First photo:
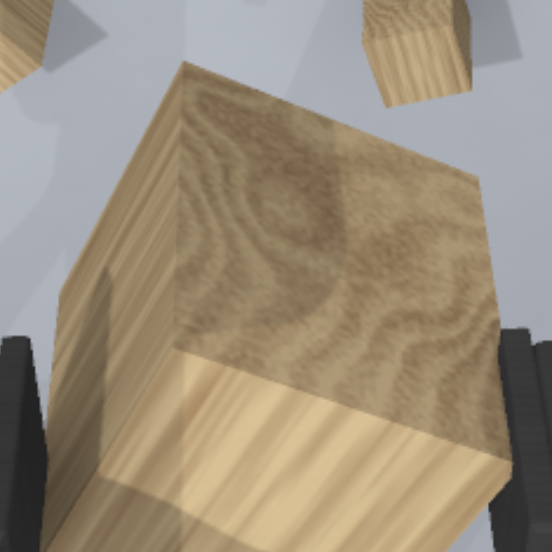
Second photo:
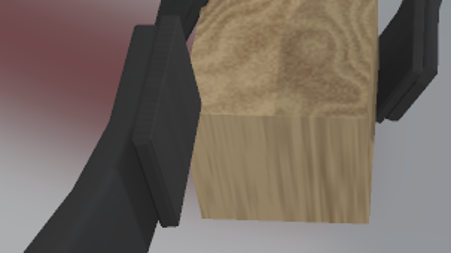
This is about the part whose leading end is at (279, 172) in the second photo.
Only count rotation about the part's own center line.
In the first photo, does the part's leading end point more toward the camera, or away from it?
Away

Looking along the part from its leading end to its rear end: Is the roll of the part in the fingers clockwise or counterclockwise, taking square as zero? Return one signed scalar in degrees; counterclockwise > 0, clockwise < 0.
27

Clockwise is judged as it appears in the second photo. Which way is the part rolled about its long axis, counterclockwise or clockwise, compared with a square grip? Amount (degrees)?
Counterclockwise, 27°

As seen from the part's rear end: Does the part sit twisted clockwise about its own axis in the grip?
Yes
